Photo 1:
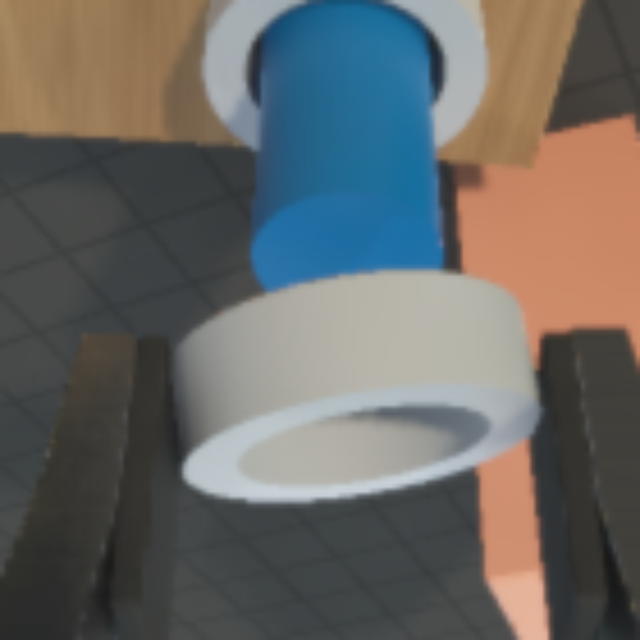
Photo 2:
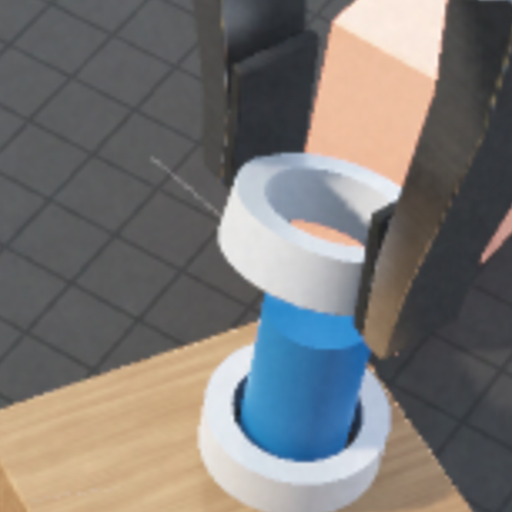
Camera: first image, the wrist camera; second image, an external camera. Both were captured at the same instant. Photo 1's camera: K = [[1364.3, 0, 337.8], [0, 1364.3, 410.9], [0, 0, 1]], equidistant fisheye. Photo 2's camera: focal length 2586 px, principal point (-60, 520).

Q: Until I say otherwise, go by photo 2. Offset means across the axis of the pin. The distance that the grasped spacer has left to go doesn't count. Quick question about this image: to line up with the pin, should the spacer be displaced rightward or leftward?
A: It should be displaced rightward.
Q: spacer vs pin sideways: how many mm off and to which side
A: 2.4 mm, left
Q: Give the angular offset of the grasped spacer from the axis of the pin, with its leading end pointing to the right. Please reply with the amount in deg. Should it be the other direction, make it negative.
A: -6
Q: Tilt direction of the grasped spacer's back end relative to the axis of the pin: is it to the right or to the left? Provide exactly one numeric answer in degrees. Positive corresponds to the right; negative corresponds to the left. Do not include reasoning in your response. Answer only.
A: 6
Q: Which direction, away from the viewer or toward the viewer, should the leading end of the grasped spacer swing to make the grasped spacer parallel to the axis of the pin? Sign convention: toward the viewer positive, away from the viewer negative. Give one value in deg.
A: -19
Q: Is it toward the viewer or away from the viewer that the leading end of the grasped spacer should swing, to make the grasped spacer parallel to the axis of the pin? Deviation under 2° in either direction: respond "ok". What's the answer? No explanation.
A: Away
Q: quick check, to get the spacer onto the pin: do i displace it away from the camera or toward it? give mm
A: away from the camera, 2.7 mm
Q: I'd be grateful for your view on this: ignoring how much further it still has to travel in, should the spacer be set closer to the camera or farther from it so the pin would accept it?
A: farther
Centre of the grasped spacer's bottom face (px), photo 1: (346, 343)
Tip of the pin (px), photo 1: (347, 259)
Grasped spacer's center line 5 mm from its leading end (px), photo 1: (356, 400)
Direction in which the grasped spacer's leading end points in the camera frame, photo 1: [-0.16, -0.94, 0.30]
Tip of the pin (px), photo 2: (322, 305)
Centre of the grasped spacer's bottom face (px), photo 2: (315, 259)
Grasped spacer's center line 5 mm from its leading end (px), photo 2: (325, 231)
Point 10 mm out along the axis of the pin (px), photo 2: (332, 261)
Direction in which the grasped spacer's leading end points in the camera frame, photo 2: [-0.21, 0.77, 0.60]
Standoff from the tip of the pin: 12.6 mm
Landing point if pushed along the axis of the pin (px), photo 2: (302, 315)
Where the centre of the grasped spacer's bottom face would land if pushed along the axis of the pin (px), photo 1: (345, 231)
